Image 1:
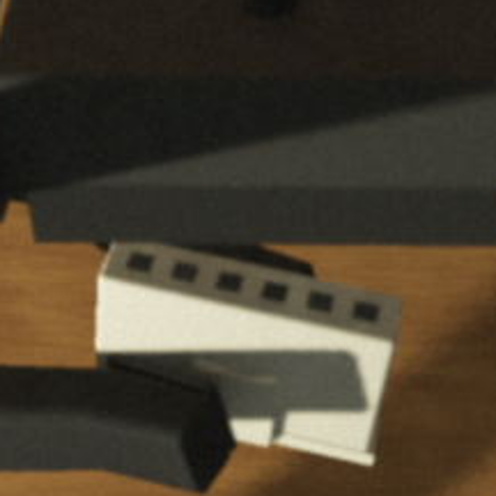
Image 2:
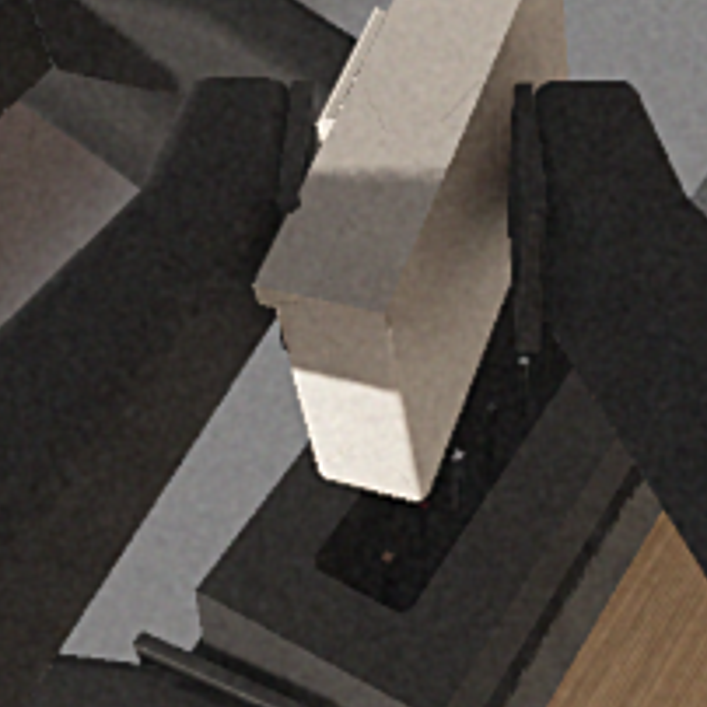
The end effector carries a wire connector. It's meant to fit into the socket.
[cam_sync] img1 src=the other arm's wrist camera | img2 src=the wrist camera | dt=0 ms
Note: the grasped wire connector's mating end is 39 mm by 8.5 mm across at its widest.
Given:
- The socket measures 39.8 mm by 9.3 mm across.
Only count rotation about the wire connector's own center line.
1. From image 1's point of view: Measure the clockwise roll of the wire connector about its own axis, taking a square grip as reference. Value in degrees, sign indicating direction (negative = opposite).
-19.0
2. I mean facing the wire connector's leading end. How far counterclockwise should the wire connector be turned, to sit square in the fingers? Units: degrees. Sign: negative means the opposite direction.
-19.0
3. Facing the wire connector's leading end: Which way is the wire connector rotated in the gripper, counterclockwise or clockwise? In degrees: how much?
Counterclockwise, 19.0°
